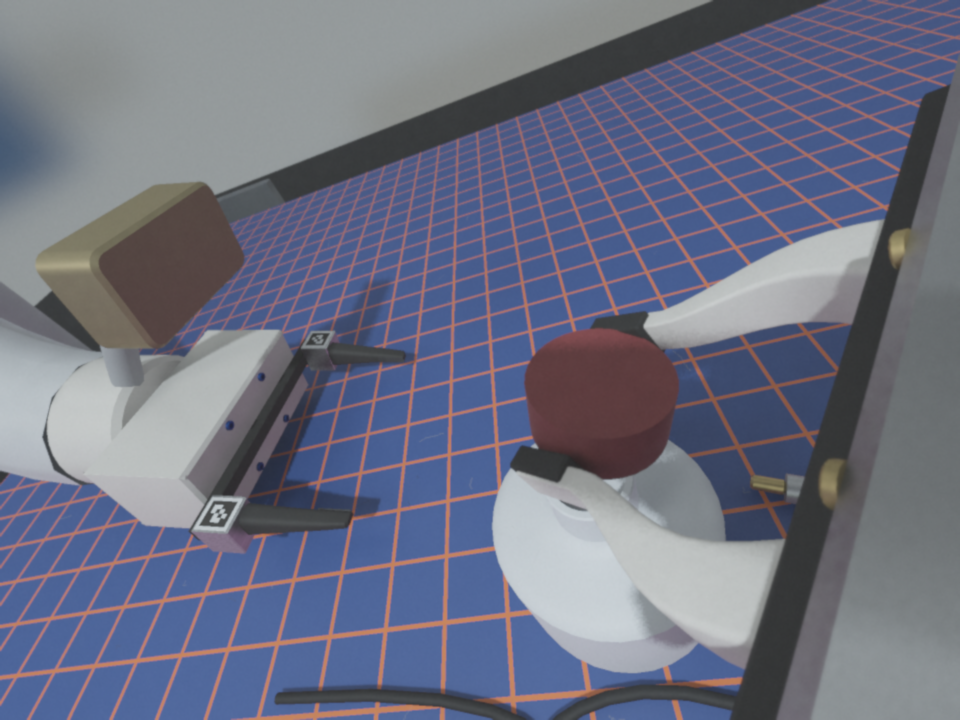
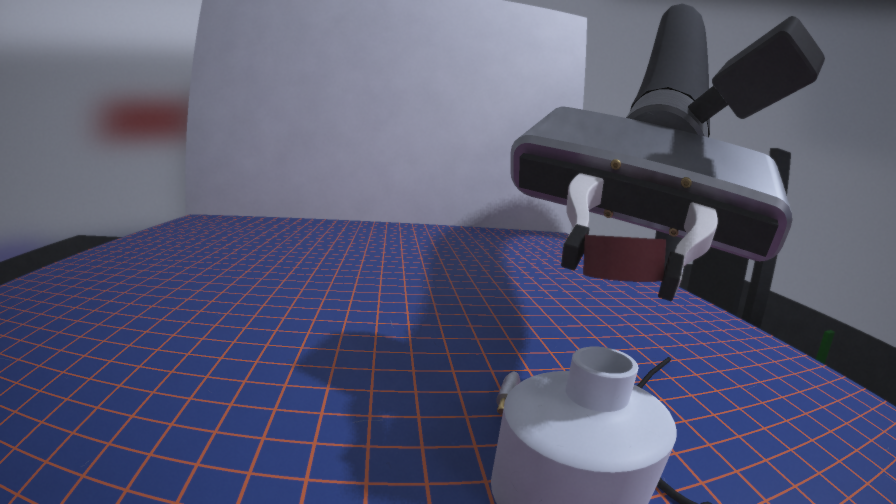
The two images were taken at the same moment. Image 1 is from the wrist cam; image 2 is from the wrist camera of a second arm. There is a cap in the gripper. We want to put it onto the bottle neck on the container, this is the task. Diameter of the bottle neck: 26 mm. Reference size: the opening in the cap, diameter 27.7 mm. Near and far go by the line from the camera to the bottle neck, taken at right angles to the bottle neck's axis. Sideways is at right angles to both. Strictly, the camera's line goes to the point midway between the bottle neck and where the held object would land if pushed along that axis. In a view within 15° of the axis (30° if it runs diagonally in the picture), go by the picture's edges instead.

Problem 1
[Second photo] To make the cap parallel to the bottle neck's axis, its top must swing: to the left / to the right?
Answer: Right

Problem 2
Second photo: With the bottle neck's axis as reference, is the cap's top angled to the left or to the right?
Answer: Left

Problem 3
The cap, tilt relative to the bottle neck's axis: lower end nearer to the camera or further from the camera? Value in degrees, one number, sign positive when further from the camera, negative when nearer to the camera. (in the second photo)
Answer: -7

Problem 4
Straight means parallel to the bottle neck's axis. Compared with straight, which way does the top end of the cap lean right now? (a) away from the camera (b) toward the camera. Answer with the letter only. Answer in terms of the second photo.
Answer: a

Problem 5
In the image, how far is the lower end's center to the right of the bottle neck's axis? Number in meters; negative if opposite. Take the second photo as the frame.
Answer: 0.0001

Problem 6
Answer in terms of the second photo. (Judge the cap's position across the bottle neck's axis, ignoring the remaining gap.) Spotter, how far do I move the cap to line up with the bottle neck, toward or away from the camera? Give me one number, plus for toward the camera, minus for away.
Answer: +7.8 mm

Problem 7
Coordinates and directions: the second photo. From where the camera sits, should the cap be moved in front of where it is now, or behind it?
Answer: in front
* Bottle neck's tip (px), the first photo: (586, 476)
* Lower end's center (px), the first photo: (597, 421)
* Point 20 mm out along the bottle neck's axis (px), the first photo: (574, 437)
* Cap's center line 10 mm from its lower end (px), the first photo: (597, 392)
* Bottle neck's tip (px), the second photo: (605, 360)
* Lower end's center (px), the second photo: (623, 276)
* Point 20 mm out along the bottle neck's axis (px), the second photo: (616, 310)
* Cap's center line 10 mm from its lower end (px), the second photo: (624, 250)
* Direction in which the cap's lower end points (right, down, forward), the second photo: [-0.04, 1.00, 0.06]
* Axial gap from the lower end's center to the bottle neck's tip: 0.0309 m
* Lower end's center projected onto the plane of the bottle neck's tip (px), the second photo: (607, 352)
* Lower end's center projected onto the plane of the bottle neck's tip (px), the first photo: (613, 485)

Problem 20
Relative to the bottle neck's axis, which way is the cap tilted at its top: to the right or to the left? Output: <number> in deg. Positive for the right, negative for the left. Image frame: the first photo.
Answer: 9

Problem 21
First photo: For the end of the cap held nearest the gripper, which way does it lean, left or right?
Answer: right

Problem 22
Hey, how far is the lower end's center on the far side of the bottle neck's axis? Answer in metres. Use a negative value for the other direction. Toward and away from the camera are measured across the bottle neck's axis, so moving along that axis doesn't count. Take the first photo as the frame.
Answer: -0.0045

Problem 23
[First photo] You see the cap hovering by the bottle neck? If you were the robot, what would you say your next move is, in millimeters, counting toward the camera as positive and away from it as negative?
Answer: -4.5 mm
